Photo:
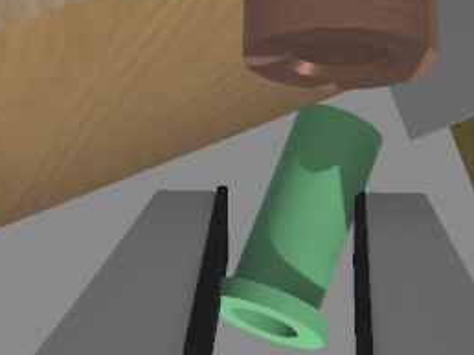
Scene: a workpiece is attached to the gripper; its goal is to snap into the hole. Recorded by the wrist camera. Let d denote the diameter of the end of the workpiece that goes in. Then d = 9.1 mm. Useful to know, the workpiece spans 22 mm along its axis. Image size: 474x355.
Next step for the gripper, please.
Tilt the workpiece's rear end 19.0 deg right and 6.7 deg farther from the camera, pivoting on its tip. Move the workpiece 2 mm farther from the camera. Then guide it straight in.
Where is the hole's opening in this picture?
(339, 60)
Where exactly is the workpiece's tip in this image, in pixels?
(340, 126)
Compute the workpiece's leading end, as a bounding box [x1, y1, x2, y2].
[298, 104, 382, 148]
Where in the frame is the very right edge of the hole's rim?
(389, 60)
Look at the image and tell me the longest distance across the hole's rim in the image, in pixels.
98 px
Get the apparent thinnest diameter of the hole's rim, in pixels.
31 px
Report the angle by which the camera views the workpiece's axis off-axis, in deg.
68.6 deg
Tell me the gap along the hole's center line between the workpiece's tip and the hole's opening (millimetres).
8 mm
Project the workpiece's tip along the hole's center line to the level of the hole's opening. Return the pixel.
(341, 52)
